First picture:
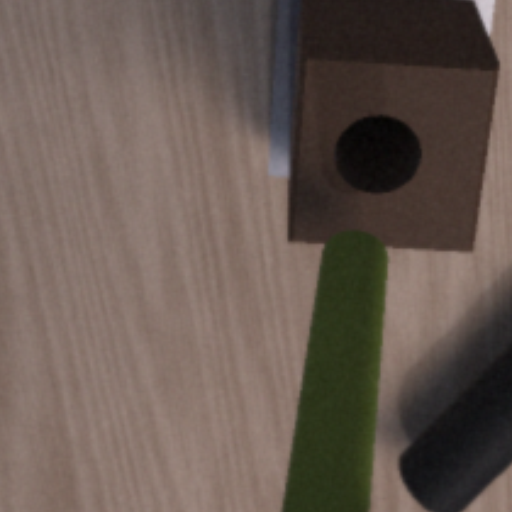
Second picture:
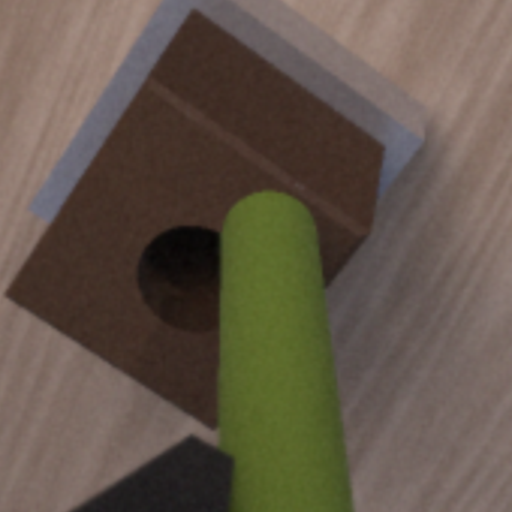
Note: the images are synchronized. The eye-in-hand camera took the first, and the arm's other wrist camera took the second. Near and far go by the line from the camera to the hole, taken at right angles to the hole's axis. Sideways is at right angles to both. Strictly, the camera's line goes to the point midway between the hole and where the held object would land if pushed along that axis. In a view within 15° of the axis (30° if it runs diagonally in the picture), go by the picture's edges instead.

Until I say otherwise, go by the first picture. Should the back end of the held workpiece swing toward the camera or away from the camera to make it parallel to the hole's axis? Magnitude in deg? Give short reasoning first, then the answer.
If it were straight, the held workpiece would be seen about 31° from end-on
It's seen about 36° from end-on
Its back end leans 36 - 31 = 5° away from the camera, so its tip points toward the camera
Answer: Toward, 5°
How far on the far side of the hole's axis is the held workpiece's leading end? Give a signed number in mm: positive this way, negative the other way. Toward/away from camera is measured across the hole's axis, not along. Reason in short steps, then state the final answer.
The first picture: tip at (355, 255), hole at (377, 154)
The second picture: tip at (269, 235), hole at (194, 280)
Let g be the gap along the axis, d the offset away from the first picture's camera, and s the offset to the right in the first picture
s ≈ -4.6 mm
In the first picture it looks 13.4 mm out along the axis: 0.44 g + 0.9 d + 0.03 s = 13.4
In the second picture it looks -6.8 mm out along the axis: 0.44 g - 0.9 d - 0.04 s = -6.8
Solving: g = 7.4 mm, d = 11.4 mm
Answer: 11.4
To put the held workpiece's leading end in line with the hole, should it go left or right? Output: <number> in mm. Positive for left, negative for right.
-4.6
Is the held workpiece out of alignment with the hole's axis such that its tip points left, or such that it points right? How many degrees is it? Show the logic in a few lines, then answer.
Tip at (355, 255)
30 mm back along its center line: (337, 407)
If it were straight, that would be at (366, 389)
The difference has a component of 30.4 px left
At about 8.58 px/mm, that's 30.4 / 8.58 = 3.5 mm
Its back end leans asin(3.5 / 30) = 7° that way, so its tip points right
Answer: Right, 7°
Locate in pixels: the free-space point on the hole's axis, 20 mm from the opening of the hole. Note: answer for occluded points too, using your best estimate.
(387, 225)
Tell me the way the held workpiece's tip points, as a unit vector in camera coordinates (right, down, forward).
[0.09, -0.48, 0.88]
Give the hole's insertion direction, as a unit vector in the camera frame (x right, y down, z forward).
[-0.02, -0.39, 0.92]
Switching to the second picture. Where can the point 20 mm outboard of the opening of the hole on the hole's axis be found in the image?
(159, 366)
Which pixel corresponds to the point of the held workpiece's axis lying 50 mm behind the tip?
(284, 495)
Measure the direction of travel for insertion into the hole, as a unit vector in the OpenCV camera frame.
[0.08, -0.50, 0.86]
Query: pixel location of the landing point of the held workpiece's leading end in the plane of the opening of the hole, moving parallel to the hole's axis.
(278, 207)
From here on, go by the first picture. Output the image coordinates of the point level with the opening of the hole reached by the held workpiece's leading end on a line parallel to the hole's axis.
(353, 228)
